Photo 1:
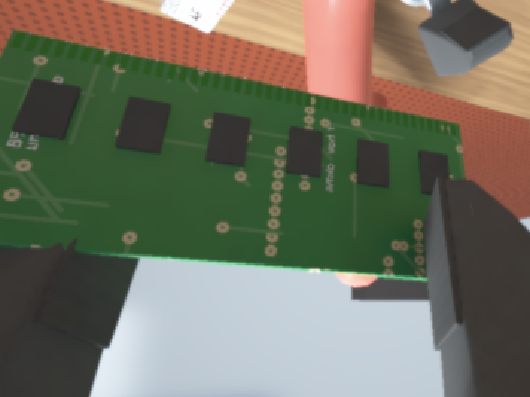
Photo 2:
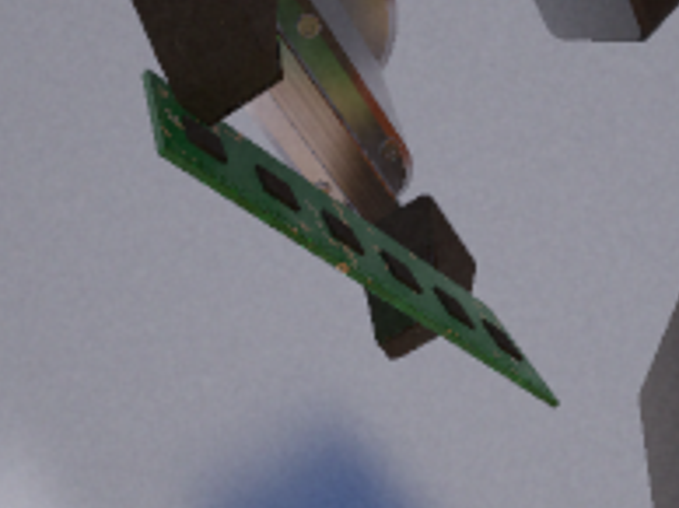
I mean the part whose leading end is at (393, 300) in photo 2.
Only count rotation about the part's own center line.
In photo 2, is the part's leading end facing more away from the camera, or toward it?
Toward
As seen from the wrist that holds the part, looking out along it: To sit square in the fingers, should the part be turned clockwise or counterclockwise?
Counterclockwise
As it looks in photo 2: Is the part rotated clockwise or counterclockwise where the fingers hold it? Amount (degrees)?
Counterclockwise, 16.7 degrees
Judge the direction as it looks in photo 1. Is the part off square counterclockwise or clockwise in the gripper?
Clockwise
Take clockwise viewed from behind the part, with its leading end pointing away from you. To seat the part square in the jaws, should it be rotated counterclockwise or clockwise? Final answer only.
Counterclockwise
